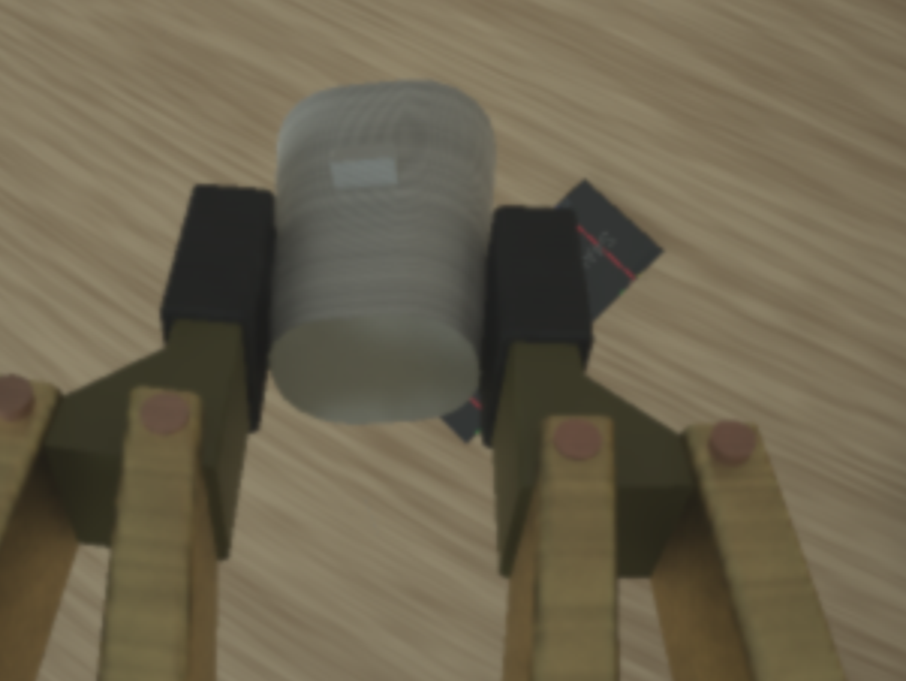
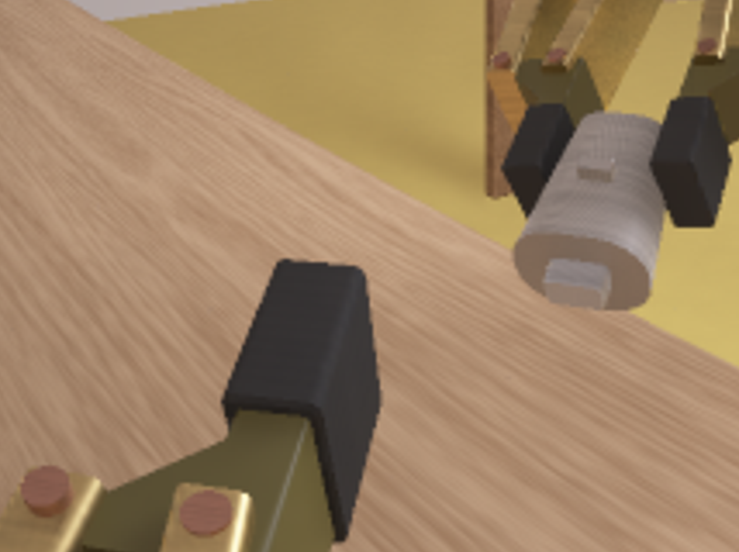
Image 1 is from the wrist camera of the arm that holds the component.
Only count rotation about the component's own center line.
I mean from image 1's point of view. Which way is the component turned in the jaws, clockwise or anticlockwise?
anticlockwise

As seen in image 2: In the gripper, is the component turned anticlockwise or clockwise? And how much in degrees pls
clockwise, 12°

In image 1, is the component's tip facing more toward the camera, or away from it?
away

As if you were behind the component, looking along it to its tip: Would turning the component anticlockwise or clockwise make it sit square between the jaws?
clockwise

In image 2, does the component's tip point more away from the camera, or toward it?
toward

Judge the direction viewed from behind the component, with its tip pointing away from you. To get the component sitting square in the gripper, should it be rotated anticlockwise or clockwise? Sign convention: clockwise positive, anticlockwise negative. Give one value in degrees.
+12
